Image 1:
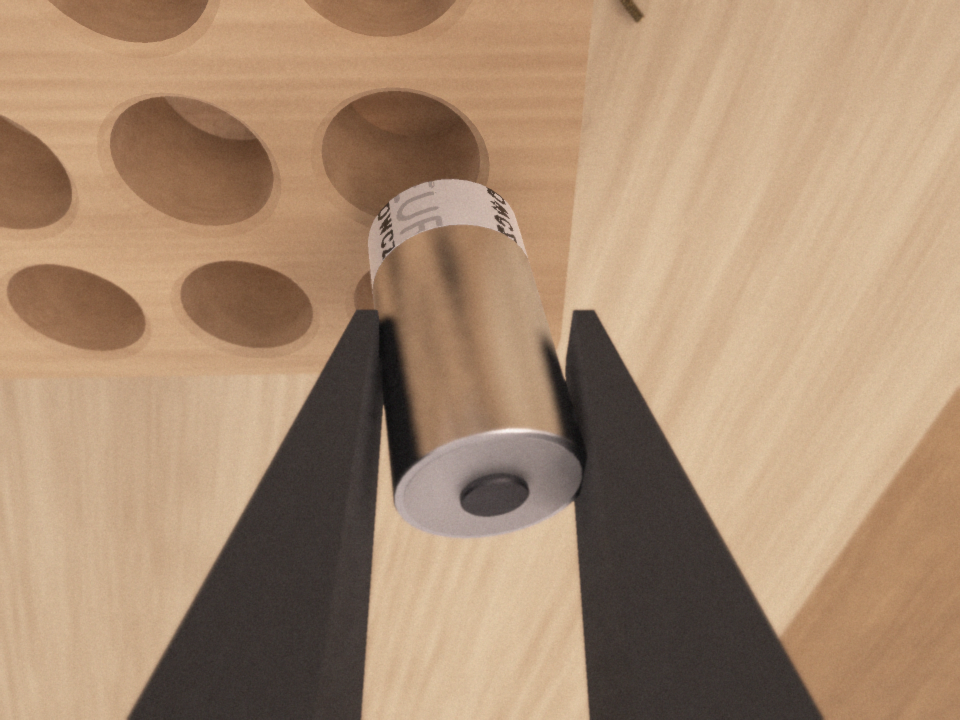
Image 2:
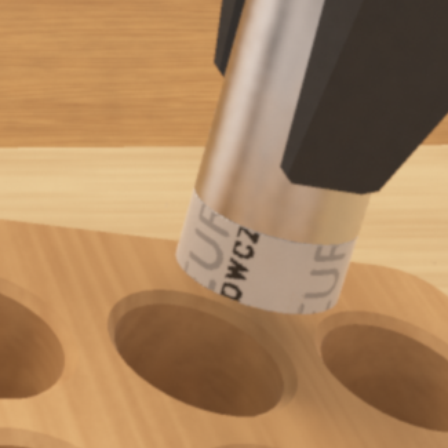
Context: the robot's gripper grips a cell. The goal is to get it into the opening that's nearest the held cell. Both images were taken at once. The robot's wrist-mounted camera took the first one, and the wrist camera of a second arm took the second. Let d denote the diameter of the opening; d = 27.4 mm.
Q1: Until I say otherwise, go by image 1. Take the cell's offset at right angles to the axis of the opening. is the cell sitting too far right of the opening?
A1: yes

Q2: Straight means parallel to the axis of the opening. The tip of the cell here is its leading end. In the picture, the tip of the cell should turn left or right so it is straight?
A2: right

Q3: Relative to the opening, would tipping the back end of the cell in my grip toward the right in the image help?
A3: No

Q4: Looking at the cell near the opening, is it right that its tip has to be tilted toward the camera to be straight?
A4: Yes

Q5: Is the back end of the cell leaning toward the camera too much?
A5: Yes

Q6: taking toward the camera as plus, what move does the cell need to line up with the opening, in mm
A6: +7.2 mm

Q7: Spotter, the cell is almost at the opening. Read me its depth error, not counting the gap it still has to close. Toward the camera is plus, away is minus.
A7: -7.2 mm

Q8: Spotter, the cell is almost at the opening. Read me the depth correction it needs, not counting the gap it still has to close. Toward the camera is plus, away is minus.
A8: +7.2 mm
